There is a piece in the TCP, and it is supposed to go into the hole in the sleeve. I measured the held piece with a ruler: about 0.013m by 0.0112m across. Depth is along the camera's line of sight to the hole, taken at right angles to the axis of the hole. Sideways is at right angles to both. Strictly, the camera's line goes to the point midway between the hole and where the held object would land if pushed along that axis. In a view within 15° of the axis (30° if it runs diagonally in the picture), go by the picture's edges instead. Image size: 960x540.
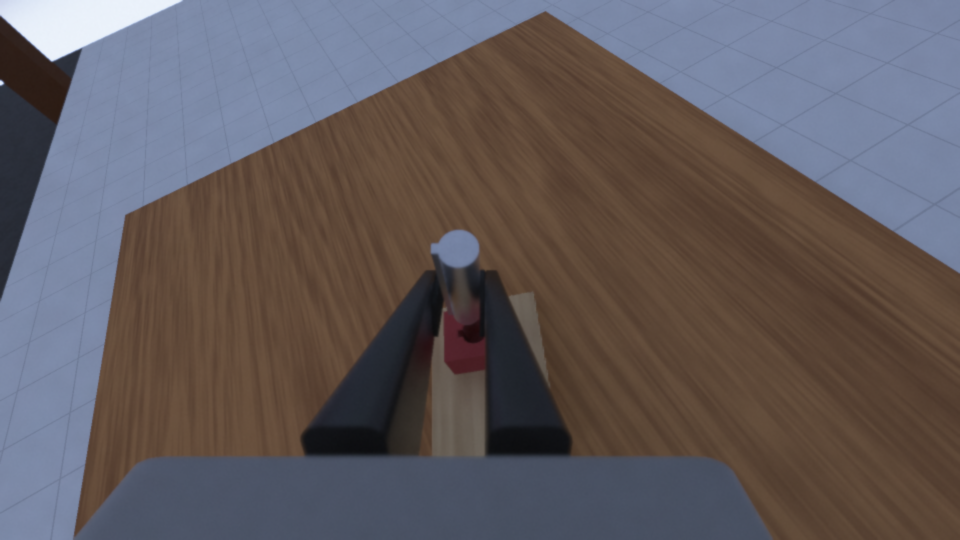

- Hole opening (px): (474, 330)
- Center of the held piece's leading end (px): (466, 311)
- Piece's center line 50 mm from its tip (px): (460, 262)
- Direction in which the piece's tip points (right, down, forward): [0.00, 0.39, 0.92]
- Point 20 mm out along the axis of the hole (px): (462, 309)
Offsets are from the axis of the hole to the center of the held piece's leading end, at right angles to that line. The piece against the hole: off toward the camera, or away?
toward the camera
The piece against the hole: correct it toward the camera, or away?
away
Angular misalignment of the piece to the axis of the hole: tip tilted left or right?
Left
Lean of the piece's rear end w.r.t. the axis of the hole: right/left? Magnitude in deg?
Right, 6 degrees
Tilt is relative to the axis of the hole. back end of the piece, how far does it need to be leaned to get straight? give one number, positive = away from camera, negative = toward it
+17°
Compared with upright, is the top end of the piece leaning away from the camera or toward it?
toward
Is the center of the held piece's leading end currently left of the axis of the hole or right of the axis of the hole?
Right
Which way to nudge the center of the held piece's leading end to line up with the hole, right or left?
Left
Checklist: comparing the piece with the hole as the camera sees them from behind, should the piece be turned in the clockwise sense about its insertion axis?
No
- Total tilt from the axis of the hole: 18 degrees
